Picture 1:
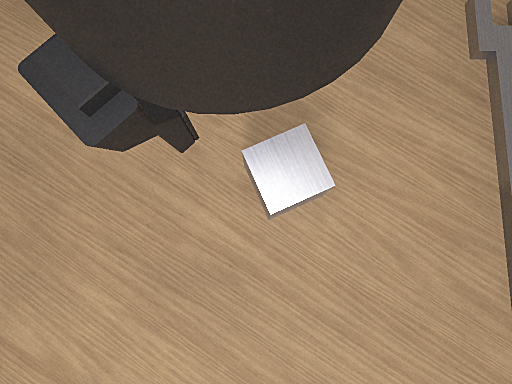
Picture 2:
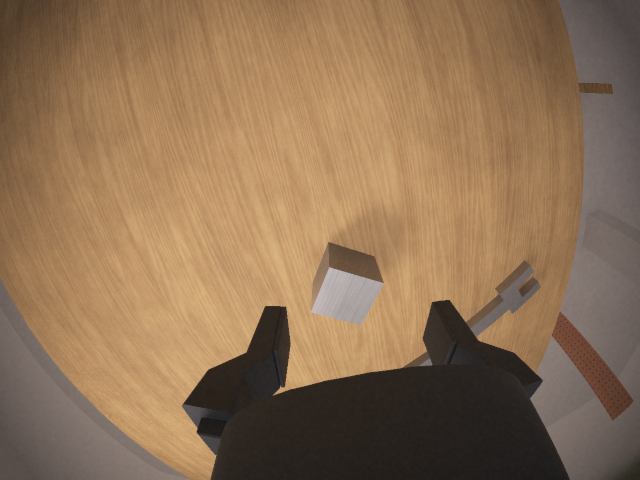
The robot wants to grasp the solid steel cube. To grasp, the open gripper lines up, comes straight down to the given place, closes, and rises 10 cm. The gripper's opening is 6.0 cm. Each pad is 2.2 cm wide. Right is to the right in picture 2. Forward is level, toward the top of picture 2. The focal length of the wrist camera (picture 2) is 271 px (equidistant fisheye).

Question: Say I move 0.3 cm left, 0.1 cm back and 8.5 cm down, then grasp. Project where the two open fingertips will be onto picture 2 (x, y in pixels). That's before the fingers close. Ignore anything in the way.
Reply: (297, 244) and (383, 243)

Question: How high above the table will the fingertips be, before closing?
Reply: 2.1 cm

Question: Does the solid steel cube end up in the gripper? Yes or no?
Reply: No

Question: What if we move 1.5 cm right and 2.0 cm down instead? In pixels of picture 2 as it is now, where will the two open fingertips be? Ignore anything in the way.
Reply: (323, 298) and (440, 293)

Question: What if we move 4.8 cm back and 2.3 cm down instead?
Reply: (298, 358) and (397, 355)

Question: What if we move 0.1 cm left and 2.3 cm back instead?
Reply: (290, 360) and (414, 356)

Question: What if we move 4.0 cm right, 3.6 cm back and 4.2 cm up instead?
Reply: (383, 451) and (504, 424)

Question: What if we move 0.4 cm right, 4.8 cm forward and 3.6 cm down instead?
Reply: (300, 193) and (426, 193)

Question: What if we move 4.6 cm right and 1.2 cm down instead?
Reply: (391, 307) and (497, 298)

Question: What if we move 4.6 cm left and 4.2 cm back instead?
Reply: (212, 375) and (321, 382)

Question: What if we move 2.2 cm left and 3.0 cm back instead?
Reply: (250, 367) and (370, 368)
